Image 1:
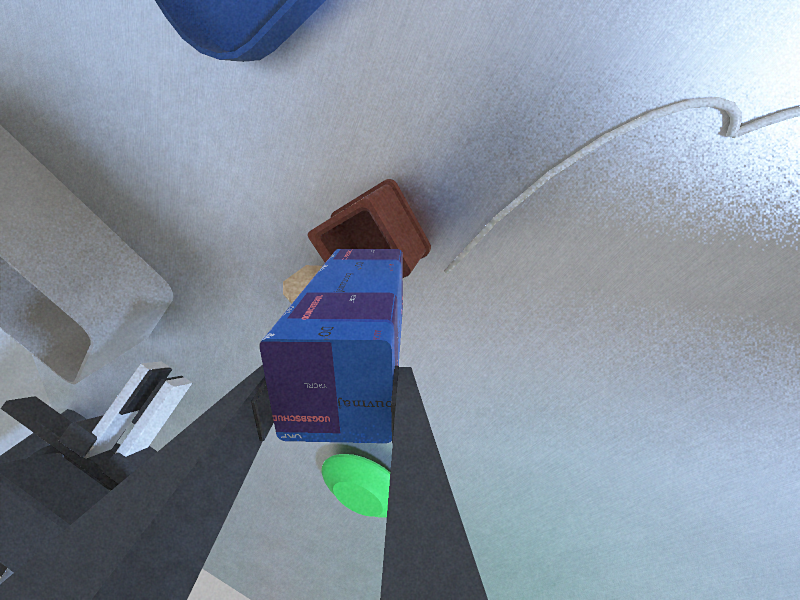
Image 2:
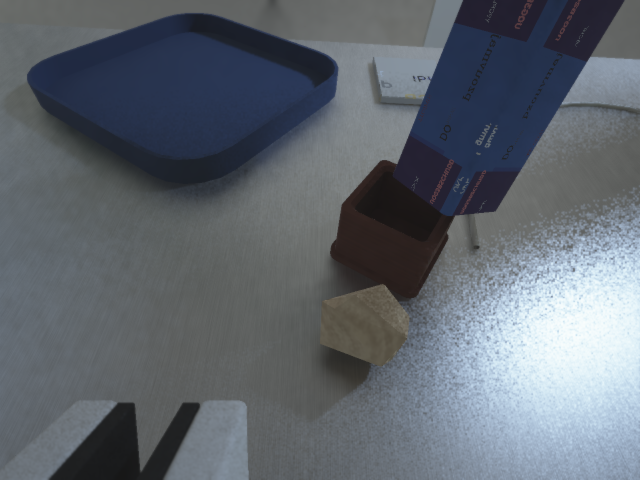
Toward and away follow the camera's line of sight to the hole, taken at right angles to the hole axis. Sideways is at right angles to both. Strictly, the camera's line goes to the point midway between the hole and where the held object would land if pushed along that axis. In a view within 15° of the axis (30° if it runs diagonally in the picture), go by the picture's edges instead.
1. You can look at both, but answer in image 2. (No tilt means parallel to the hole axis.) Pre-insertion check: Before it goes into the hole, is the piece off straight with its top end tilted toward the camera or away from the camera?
Its top end is tilted 19° away from the camera.

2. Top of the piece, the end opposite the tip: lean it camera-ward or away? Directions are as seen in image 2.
Camera-ward

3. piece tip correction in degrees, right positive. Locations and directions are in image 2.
4

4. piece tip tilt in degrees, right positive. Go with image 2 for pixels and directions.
-4

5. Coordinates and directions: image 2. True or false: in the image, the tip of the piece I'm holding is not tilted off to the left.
False

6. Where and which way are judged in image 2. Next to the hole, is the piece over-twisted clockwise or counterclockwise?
clockwise

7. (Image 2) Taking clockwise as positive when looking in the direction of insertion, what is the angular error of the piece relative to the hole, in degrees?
30°

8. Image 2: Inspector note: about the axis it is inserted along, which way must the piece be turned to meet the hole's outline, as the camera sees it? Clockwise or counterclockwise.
counterclockwise

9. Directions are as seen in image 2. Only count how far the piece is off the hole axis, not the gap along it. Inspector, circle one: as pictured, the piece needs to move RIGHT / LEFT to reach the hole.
Left
